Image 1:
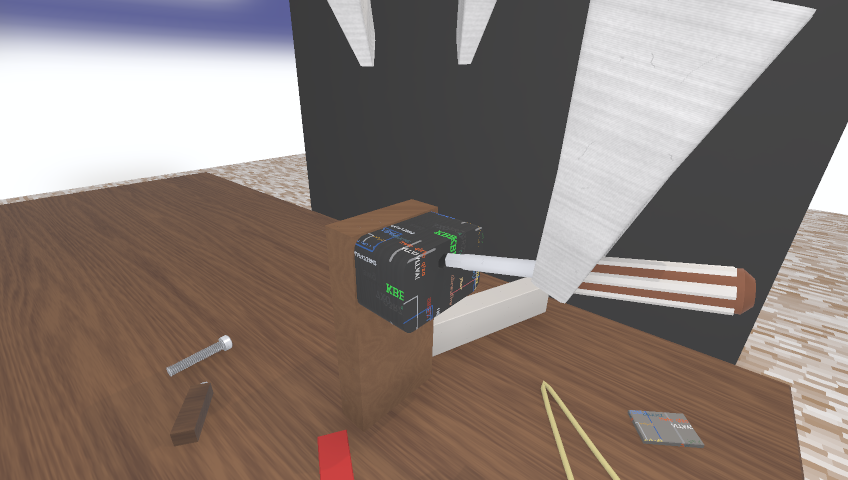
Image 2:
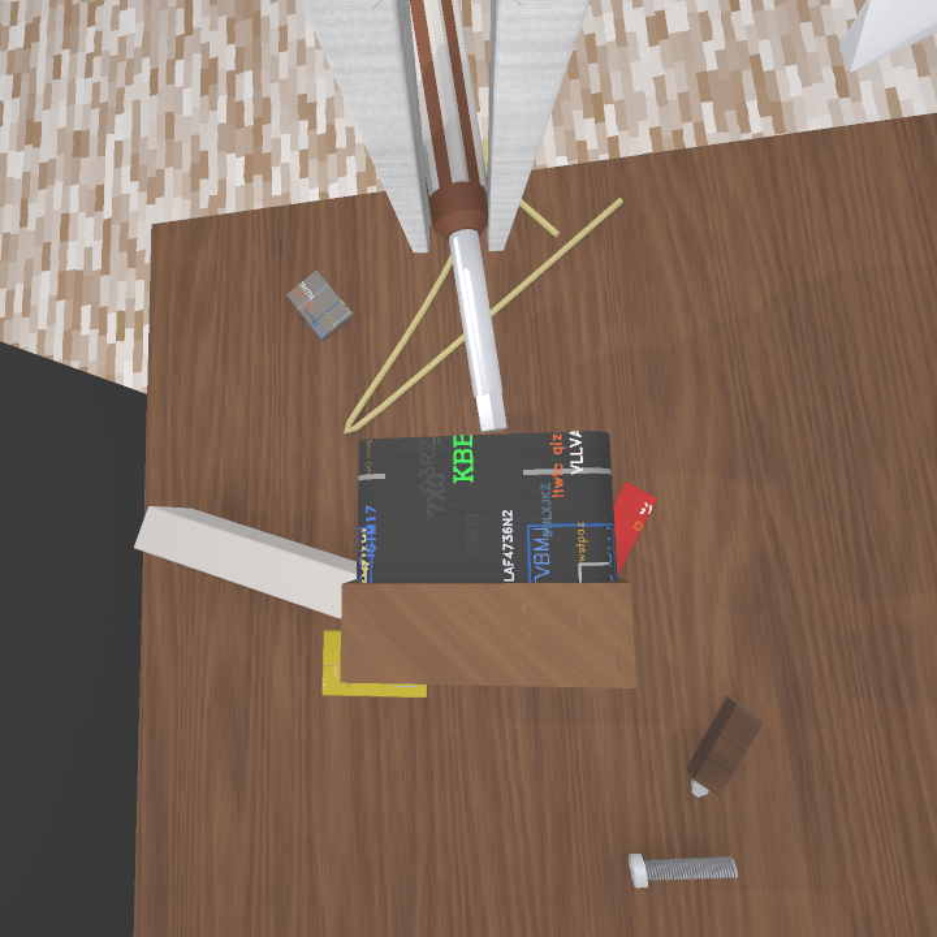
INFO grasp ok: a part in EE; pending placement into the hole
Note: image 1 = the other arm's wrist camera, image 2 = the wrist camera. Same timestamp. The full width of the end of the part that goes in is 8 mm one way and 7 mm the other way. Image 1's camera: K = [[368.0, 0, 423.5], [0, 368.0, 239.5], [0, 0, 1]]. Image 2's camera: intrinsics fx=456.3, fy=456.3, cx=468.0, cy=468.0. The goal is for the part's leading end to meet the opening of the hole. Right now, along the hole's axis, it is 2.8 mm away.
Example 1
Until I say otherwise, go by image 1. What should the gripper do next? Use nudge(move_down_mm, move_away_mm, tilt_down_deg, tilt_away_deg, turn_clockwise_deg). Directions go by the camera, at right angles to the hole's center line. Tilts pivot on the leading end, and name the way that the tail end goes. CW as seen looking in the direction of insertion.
nudge(1.8, 0.9, 13, 0, 5)
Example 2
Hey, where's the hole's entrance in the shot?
[443, 261]
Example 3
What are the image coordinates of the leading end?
[448, 259]
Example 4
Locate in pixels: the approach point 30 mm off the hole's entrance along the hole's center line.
[492, 281]
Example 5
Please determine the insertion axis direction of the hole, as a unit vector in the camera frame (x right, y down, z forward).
[-0.74, -0.28, 0.61]
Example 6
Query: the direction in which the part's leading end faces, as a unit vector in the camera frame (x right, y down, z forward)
[-0.81, -0.06, 0.58]
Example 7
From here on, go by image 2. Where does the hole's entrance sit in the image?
[495, 442]
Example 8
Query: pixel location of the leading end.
[494, 431]
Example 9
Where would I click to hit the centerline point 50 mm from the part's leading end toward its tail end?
[465, 247]
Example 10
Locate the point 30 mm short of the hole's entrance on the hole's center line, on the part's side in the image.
[492, 339]
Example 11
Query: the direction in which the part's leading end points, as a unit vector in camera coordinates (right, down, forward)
[0.16, 0.99, 0.06]
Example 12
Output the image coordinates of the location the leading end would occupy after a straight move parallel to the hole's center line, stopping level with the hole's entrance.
[494, 441]
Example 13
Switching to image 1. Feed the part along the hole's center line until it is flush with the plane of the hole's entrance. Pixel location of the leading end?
[444, 258]
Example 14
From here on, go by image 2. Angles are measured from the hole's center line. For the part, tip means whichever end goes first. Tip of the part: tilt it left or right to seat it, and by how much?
Left by 8°
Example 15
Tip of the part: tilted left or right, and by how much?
Right by 8°
